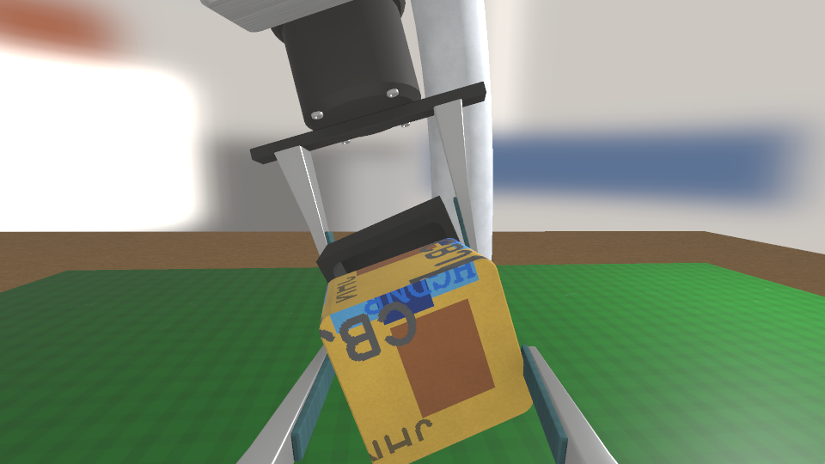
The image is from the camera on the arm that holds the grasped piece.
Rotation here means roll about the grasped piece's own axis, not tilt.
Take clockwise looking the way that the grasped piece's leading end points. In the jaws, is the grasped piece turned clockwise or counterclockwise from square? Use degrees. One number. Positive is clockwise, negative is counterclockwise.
-18
